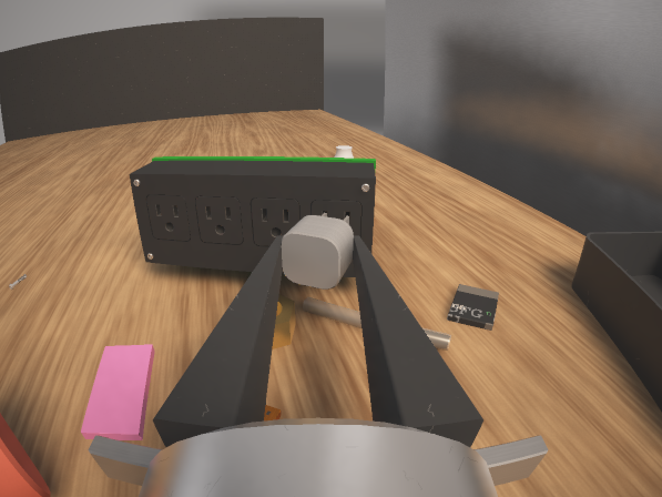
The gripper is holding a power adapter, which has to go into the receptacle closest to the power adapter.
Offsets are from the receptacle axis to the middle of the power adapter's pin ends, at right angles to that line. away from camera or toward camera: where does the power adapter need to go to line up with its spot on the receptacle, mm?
away from camera, 3 mm

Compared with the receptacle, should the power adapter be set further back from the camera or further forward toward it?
Further back

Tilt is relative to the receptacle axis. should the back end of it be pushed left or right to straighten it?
right

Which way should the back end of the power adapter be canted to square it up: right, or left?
It should be canted right.
